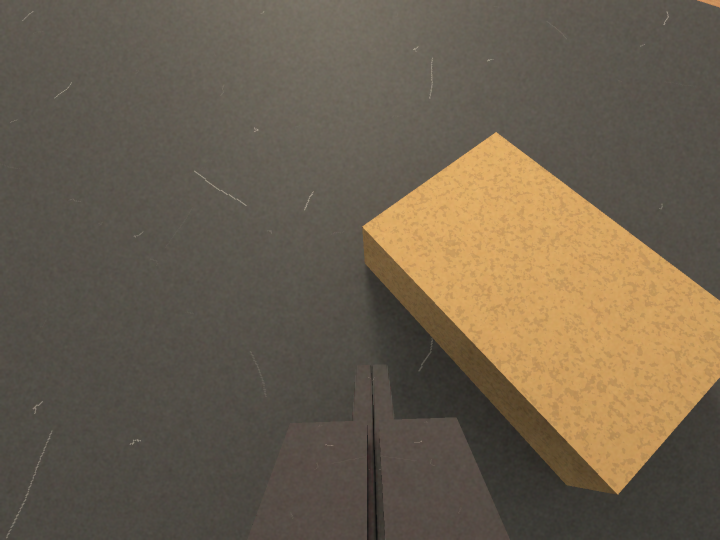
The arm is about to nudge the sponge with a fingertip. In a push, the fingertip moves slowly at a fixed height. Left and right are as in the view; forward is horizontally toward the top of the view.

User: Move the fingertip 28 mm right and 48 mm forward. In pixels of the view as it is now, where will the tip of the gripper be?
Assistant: (452, 252)

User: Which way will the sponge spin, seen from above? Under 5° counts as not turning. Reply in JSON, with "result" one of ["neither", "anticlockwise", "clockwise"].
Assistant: {"result": "clockwise"}

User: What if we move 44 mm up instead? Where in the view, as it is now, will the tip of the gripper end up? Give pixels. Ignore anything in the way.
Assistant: (370, 371)
